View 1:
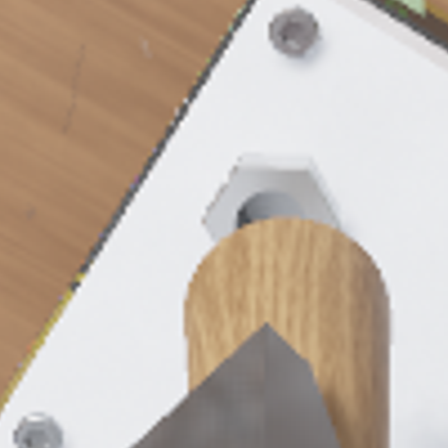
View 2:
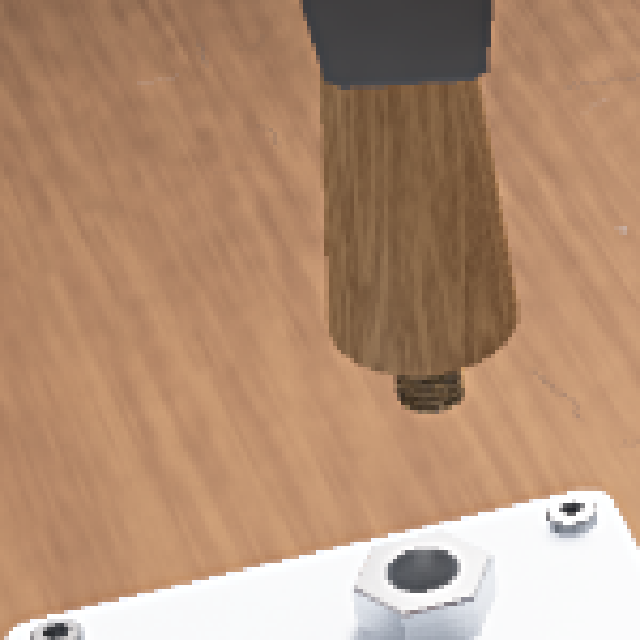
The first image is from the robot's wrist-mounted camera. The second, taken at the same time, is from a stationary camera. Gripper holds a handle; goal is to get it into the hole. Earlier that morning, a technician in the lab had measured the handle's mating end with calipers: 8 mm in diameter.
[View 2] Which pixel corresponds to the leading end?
(431, 393)
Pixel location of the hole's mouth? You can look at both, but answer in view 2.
(422, 570)
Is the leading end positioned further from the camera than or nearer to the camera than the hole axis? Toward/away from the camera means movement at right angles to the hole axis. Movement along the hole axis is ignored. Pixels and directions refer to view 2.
Nearer
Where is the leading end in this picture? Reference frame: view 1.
(286, 278)
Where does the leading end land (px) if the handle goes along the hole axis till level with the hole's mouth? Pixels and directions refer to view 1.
(301, 213)
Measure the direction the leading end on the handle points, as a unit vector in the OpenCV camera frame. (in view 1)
[0.00, -0.27, 0.96]
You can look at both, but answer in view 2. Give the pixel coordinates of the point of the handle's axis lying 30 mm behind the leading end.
(409, 175)
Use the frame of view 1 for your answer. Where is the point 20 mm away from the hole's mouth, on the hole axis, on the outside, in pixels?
(257, 275)
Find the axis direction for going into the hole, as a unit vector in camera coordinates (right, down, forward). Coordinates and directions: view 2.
[0.02, 0.80, 0.60]
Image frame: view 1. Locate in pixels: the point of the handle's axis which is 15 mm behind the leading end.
(287, 331)
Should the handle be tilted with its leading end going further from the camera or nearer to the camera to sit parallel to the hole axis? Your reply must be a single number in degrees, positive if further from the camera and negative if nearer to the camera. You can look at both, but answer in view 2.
-5
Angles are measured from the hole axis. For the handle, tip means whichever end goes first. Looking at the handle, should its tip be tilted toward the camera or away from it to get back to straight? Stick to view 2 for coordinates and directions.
toward
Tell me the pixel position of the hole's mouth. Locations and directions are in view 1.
(271, 225)
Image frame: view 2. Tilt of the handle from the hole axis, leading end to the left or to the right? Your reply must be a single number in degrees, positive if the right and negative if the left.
-1
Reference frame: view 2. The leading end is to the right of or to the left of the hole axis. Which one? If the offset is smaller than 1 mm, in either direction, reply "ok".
Right
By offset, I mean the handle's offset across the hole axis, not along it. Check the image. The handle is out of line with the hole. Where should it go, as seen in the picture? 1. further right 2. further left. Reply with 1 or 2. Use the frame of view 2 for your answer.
2
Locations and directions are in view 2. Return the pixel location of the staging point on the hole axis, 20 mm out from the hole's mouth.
(403, 428)
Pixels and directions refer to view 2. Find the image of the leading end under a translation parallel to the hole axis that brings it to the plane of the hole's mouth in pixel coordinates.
(454, 574)
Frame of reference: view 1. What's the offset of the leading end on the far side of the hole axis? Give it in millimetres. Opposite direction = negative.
-2.3
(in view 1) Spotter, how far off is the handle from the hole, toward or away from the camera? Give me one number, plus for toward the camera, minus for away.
+2.3 mm
